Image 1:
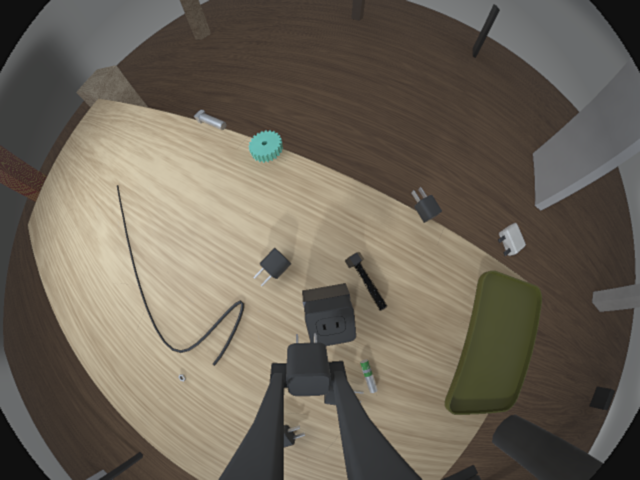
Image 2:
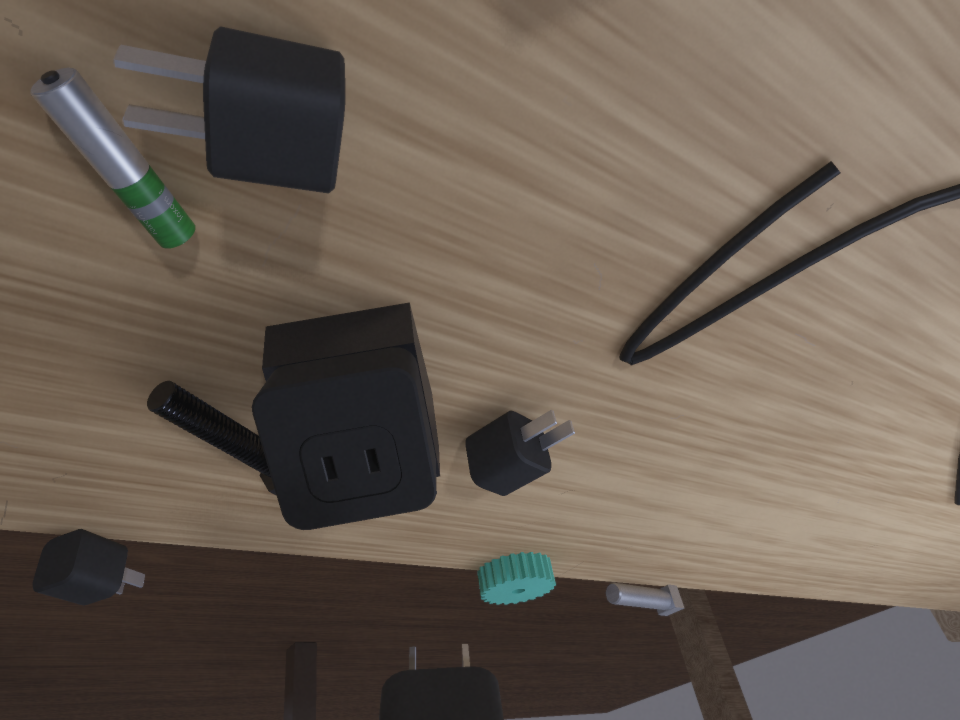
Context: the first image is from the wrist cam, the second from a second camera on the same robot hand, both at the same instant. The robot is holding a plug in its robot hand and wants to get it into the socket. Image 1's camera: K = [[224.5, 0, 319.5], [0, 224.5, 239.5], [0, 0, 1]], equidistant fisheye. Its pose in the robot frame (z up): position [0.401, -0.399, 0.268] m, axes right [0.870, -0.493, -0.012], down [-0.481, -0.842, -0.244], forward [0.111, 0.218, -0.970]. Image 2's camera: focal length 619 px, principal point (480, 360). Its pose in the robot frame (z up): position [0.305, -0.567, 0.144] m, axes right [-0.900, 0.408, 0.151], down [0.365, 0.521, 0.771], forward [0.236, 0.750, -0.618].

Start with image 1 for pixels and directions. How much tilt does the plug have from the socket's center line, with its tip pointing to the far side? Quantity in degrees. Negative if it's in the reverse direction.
-2
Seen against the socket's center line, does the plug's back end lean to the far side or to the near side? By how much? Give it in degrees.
2° to the far side
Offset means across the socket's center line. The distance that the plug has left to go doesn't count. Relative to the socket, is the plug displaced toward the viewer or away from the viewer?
Toward the viewer
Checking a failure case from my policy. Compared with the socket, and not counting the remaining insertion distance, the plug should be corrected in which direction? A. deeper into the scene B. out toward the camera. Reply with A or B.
A
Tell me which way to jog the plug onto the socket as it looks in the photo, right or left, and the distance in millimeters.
Right, 21.4 millimeters
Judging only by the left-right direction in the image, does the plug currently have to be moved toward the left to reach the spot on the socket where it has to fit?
No
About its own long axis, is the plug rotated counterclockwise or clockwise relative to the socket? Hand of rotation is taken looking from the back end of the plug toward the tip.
Clockwise
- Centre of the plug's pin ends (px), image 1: (306, 336)
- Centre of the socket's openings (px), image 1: (331, 326)
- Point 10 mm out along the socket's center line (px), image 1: (332, 333)
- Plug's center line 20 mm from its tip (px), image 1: (307, 357)
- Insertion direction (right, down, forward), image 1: [-0.08, -0.32, 0.94]
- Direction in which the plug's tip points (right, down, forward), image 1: [-0.08, -0.35, 0.93]
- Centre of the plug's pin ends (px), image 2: (438, 655)
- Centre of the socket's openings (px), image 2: (351, 464)
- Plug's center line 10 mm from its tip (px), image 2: (439, 686)
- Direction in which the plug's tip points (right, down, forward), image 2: [-0.08, -0.28, 0.96]
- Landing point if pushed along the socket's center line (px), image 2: (436, 547)
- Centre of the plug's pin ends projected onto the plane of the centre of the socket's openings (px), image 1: (304, 302)
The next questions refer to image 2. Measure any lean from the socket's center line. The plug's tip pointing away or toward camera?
away
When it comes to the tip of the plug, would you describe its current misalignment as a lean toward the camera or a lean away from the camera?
Away
